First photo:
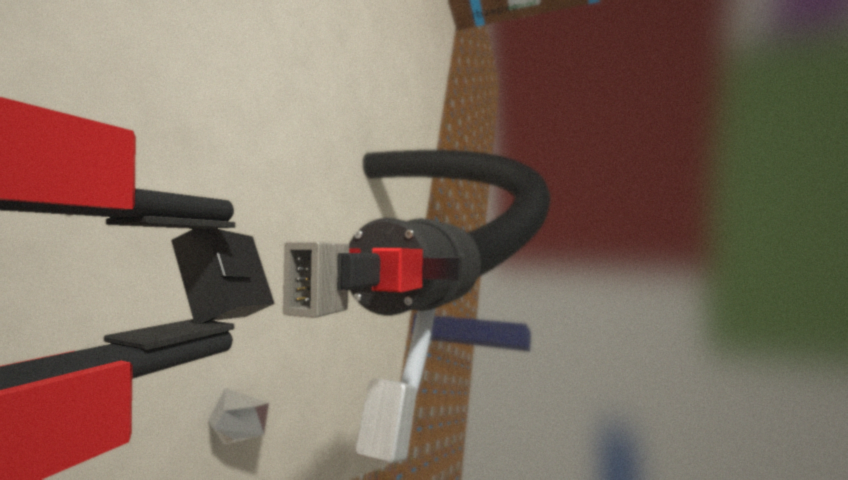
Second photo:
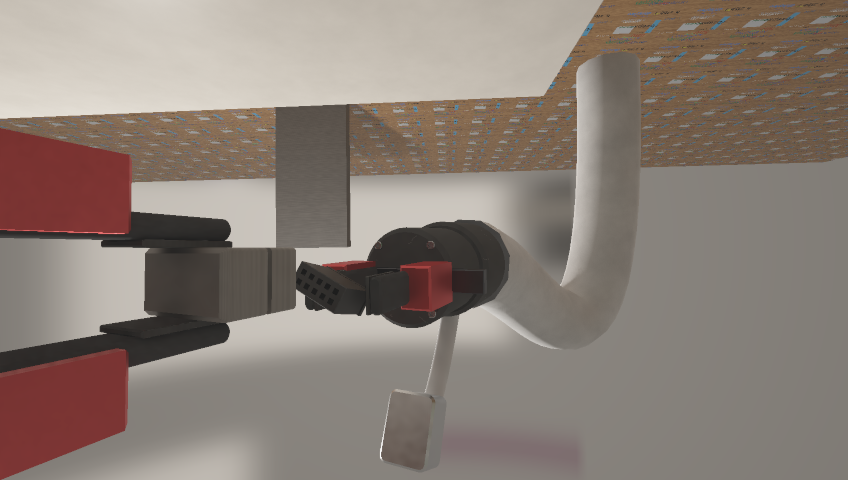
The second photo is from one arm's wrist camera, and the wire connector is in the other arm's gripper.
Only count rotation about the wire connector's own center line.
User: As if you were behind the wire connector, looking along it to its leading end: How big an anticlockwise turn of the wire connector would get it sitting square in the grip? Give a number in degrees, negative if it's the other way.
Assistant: -24.3

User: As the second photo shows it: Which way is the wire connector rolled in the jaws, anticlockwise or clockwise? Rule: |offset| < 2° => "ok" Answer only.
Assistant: Clockwise

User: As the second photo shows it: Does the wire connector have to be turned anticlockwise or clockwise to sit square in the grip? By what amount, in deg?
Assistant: Anticlockwise, 24.3°

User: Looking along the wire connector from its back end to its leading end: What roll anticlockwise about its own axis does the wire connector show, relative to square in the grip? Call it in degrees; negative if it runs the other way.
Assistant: 24.3
